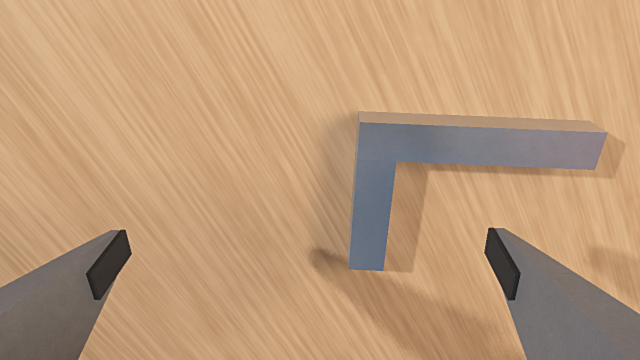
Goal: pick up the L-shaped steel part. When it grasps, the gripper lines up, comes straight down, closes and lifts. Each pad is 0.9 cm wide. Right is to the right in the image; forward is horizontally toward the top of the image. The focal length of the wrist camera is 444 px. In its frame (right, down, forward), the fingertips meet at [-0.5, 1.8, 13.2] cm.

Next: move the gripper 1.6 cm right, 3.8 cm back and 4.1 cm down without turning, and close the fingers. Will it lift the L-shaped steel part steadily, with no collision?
Yes.

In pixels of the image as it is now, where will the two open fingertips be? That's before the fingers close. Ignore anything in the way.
[225, 261] and [480, 260]

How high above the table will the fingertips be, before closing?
0.7 cm

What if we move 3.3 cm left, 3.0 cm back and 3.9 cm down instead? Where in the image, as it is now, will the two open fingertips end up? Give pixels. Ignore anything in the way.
[102, 246] and [360, 245]

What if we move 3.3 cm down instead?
[166, 189] and [457, 187]

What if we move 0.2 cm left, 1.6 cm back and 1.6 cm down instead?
[150, 253] and [456, 252]

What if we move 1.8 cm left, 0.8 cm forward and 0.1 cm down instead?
[66, 216] and [427, 214]

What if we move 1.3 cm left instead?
[88, 240] and [442, 239]

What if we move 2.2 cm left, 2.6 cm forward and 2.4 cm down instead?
[76, 132] and [405, 127]

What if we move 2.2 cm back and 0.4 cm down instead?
[147, 291] and [470, 291]
